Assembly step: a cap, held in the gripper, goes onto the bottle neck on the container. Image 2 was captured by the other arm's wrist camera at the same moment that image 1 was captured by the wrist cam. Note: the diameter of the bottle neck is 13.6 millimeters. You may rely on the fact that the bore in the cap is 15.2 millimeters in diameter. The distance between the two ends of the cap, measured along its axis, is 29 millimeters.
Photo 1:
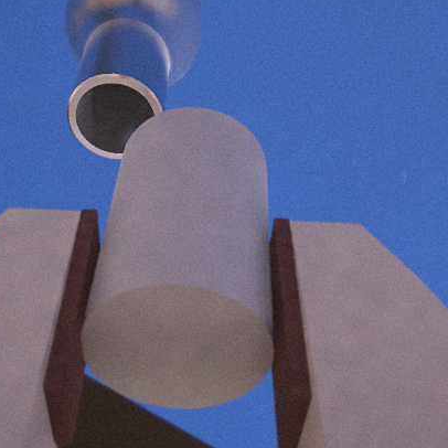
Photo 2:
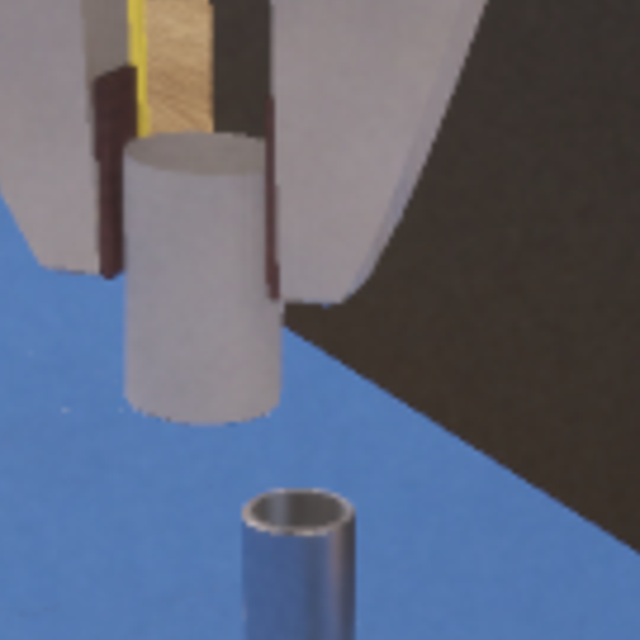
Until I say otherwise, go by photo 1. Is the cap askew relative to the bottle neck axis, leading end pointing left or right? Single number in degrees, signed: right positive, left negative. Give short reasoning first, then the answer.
Leading end at [193, 170]
20 mm back along its center line: [183, 284]
If it were straight, that would be at [190, 284]
The difference has a component of 7.0 px left
At about 9.73 px/mm, that's 7.0 / 9.73 = 0.7 mm
Its tail end leans asin(0.7 / 20) = 2° that way, so its leading end points right
Final answer: 2
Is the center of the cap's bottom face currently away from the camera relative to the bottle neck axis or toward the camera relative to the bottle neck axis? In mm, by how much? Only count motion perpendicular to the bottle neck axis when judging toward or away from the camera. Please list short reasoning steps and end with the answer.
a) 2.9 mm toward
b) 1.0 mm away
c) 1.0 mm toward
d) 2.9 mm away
Photo 1: leading end at [193, 170], bottle neck at [115, 119]
Photo 2: leading end at [203, 396], bottle neck at [298, 509]
Let g be the gap along the axis, d the offset away from photo 1's camera, and s the offset to the right in photo 1
s ≈ 11.0 mm
In photo 1 it looks 3.8 mm out along the axis: 0.53 g + 0.85 d - 0.09 s = 3.8
In photo 2 it looks 13.2 mm out along the axis: 0.91 g + 0.37 d + 0.17 s = 13.2
Solving: g = 13.6 mm, d = -2.9 mm
Final answer: a
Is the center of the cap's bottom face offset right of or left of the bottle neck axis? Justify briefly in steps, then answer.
Leading end at [193, 170], bottle neck at [115, 119]
Gap along the axis ≈ 13.3 mm
Pushed straight on, it lands at [195, 114]
Its miss has a component of 79.3 px right
Scale that way ≈ 7.21 px/mm
Offset = 79.3 / 7.21 = 11.0 mm
Final answer: right
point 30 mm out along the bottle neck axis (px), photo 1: [86, 267]
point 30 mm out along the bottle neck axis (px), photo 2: [297, 266]
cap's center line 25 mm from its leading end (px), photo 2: [205, 188]
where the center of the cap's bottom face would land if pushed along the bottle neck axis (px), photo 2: [205, 501]
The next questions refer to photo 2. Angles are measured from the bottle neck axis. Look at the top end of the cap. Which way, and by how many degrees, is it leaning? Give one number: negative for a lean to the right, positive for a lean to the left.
-2°
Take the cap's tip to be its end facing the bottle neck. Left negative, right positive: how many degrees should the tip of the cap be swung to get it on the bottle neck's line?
2°
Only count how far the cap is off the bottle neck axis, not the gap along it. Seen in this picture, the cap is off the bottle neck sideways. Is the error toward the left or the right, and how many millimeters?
Toward the left, 11.0 mm
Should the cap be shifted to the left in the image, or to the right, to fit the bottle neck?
It should be shifted to the right.
